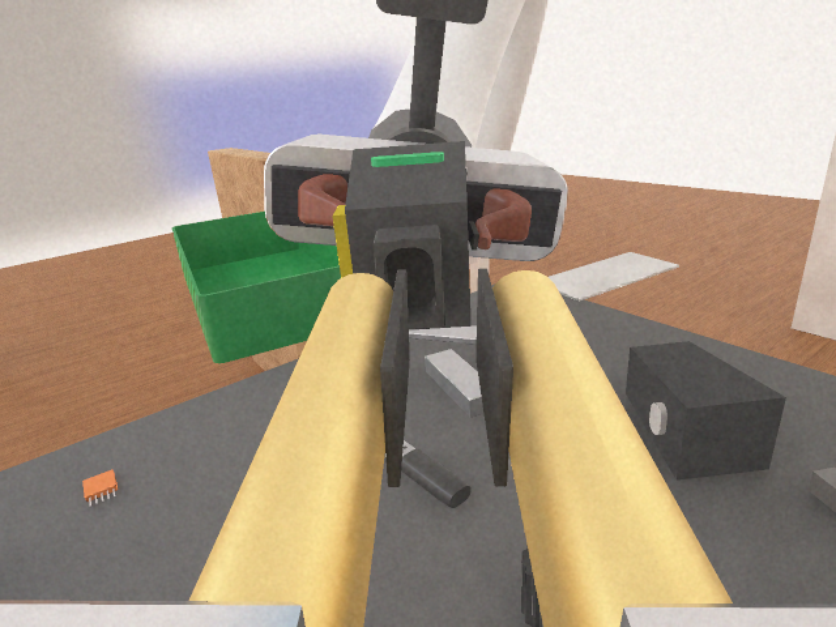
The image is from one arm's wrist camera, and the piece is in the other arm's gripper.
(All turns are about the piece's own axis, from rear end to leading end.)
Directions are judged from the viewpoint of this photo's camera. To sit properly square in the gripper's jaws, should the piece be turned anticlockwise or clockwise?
clockwise

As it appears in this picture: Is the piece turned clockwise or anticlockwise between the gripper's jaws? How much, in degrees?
anticlockwise, 9 degrees

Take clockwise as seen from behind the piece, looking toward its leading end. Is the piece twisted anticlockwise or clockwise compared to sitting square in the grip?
clockwise
